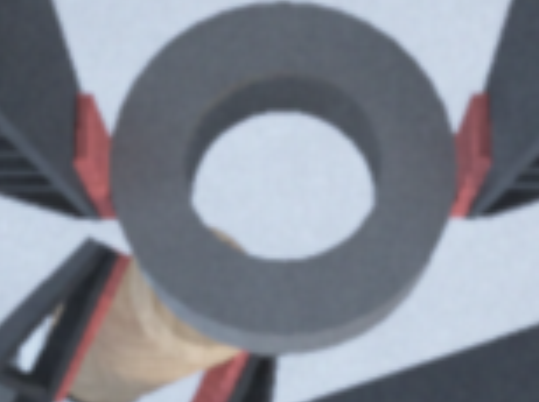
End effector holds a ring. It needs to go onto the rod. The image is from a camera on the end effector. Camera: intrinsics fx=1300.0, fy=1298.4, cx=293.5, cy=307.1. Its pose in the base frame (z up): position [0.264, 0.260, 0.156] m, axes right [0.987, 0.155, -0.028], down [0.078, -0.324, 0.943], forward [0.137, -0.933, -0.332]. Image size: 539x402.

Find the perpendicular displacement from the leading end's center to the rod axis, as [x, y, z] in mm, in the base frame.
[-1.2, -0.2, 7.4]
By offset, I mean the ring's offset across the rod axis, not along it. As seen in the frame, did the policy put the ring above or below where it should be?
Above
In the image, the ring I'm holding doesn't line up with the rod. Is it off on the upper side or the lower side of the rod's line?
upper
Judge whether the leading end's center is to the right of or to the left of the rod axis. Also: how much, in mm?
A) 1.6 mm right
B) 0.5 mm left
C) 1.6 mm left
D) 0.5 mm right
A
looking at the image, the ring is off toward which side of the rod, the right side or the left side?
the right side
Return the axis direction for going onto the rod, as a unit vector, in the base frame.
[-0.31, -0.95, -0.07]
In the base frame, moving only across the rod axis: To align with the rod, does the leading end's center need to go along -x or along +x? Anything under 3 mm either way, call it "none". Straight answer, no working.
none
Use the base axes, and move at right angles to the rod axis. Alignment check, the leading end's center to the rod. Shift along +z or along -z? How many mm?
7.4 mm +z
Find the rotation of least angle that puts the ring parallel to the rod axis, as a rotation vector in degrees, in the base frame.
[-4, 3, -26]
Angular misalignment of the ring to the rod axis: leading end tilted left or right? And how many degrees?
26° right
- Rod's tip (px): (204, 289)
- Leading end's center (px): (283, 198)
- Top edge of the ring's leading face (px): (283, 48)
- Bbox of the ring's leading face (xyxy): [124, 49, 441, 354]
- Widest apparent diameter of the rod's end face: 118 px
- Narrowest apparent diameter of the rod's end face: 105 px
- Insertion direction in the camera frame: [-0.45, 0.22, 0.87]
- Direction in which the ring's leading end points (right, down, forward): [-0.01, 0.20, 0.98]
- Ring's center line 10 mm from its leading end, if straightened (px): (317, 175)
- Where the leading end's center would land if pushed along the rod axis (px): (215, 243)
